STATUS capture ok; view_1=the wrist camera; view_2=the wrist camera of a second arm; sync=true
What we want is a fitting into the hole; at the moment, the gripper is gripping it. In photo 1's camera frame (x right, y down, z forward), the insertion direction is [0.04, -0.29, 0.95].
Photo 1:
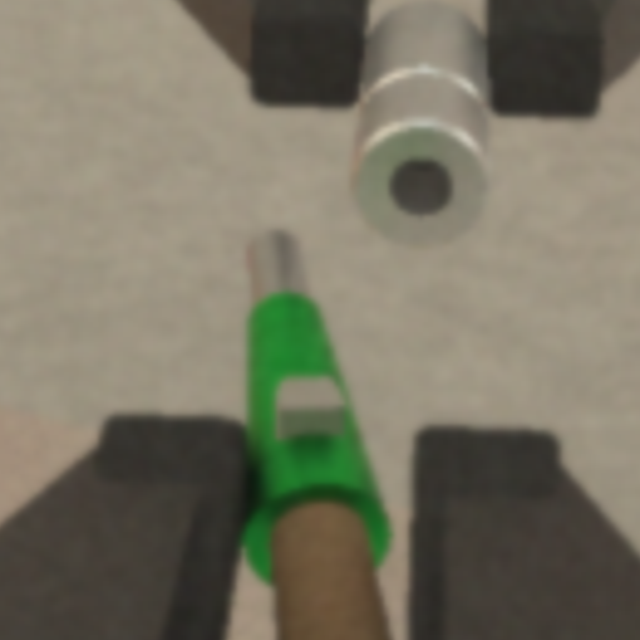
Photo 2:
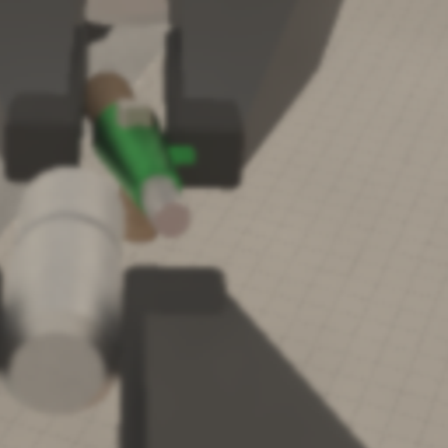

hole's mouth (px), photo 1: (421, 187)
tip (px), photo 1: (274, 252)
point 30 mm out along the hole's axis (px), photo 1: (412, 432)
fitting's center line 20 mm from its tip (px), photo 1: (306, 465)
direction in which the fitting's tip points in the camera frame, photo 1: [-0.12, -0.44, 0.89]
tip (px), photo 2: (172, 219)
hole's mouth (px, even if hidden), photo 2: (71, 212)
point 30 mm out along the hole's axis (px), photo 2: (84, 73)
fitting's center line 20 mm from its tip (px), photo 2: (135, 152)
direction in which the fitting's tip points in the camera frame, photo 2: [0.17, 0.17, -0.97]
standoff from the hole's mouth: 4.4 mm
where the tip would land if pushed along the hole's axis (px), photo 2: (173, 244)
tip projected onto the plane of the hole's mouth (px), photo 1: (279, 222)
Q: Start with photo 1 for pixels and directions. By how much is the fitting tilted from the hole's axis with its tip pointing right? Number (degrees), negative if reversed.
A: -10
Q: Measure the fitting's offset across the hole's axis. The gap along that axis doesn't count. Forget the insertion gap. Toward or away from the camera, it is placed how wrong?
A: Too far away from the camera
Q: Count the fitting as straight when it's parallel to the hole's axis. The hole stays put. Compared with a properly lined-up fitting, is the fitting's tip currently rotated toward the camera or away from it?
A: The tip is rotated 9° toward the camera.
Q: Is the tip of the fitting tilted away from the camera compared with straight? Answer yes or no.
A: no
